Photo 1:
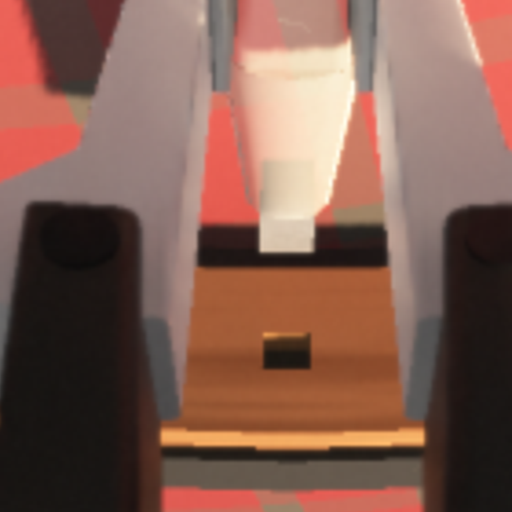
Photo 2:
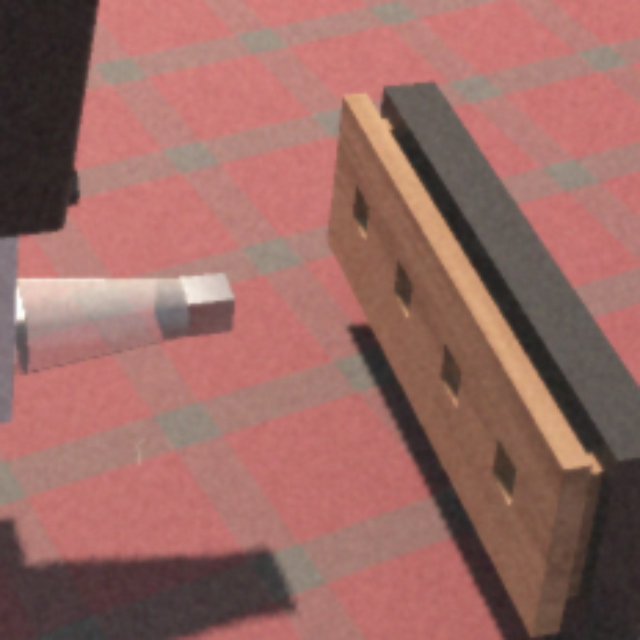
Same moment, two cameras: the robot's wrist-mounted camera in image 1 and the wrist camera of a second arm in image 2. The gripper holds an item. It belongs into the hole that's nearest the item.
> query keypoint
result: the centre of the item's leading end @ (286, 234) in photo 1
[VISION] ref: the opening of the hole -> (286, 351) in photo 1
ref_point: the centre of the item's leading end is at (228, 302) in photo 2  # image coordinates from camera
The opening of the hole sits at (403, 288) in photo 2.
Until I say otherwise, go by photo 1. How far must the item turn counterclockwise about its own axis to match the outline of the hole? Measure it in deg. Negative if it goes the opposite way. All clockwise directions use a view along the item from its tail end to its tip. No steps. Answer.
0

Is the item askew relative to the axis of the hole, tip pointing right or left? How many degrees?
1° left

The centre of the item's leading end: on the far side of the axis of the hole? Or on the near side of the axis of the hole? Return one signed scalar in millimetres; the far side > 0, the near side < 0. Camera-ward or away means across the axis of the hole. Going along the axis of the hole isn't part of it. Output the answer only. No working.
-1.6

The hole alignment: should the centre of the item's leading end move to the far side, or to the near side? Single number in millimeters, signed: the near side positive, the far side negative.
-1.6

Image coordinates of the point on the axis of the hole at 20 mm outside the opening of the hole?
(286, 254)

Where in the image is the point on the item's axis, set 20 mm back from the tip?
(290, 105)

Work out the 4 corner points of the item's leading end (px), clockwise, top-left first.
(261, 216), (312, 216), (312, 253), (260, 252)

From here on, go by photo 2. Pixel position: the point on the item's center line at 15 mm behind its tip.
(119, 314)

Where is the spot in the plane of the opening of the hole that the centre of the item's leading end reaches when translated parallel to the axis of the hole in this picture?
(404, 279)

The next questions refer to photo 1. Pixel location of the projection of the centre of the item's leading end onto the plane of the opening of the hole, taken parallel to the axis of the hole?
(287, 360)

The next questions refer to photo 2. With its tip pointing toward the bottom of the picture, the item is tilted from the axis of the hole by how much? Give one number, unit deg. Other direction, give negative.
1
